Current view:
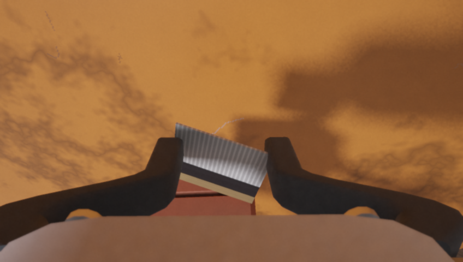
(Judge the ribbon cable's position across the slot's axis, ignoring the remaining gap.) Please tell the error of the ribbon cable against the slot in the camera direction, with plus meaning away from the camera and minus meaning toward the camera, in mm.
-1.8 mm
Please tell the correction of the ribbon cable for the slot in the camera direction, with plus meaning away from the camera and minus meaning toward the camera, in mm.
+1.8 mm
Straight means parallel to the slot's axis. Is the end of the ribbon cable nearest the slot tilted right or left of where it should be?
left
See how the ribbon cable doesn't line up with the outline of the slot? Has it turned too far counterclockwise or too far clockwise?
clockwise
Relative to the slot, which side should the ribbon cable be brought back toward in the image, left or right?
Left
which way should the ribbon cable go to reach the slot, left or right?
left
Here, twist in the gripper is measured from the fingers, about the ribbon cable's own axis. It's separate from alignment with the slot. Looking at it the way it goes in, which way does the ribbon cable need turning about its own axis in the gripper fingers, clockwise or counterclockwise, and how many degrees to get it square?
16° counterclockwise
